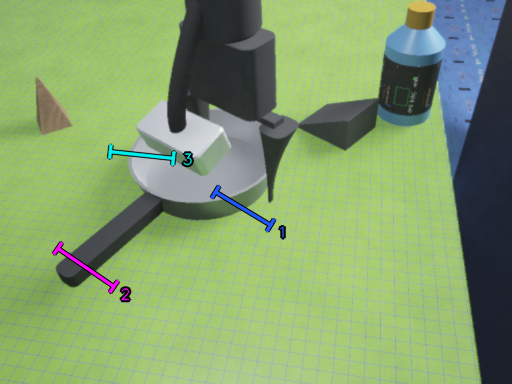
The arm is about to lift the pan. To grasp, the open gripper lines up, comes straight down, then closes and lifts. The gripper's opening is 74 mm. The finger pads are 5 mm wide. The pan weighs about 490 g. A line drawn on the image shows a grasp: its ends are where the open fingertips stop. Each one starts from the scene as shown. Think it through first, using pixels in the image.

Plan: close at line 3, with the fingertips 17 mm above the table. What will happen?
Open fingertips: (110, 151) and (173, 158)
Way in: clear.
The fingers overlap it by 16 mm from their tips.
Width at the pads: 8 mm
Once gripped, the pads press on it about 10° from head-on.
Weight: about 490 g
Center of mass: (201, 171), 73 mm horizontally from the middle of where it's gripped
That's more twist than the pads can resist.
Answer: It swings in the fingers, since they grip too far from its center of mass.

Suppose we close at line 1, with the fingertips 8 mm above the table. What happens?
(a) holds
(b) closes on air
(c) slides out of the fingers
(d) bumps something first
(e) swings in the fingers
Open fingertips: (215, 191) and (270, 225)
Way in: clear.
The fingers overlap it by 25 mm from their tips.
Width at the pads: 12 mm
Once gripped, the pads press on it about 20° from head-on.
Weight: about 490 g
Center of mass: (201, 171), 70 mm horizontally from the middle of where it's gripped
That's more twist than the pads can resist.
Answer: e
